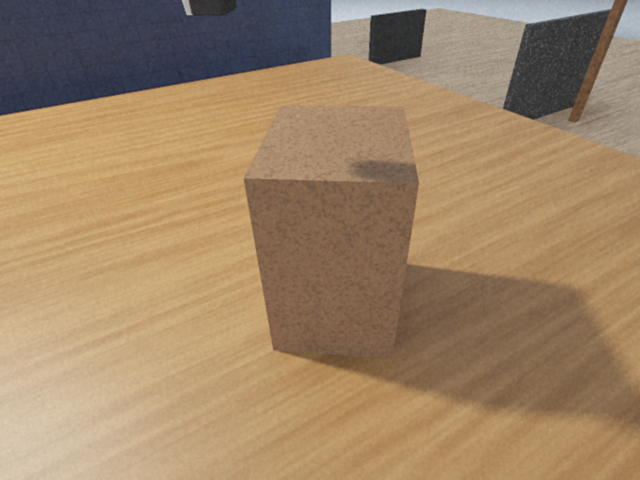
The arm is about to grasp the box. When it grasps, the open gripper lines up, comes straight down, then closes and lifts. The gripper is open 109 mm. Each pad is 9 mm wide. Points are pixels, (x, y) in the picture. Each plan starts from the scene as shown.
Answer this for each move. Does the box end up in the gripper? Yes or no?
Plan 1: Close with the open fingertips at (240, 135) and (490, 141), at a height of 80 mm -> Yes
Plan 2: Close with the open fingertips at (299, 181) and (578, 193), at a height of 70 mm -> No
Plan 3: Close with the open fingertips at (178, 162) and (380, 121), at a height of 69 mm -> No
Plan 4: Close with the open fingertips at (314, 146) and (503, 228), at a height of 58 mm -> No
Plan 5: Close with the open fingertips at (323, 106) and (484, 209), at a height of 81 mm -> No
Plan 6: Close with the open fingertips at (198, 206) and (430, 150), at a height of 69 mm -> Yes
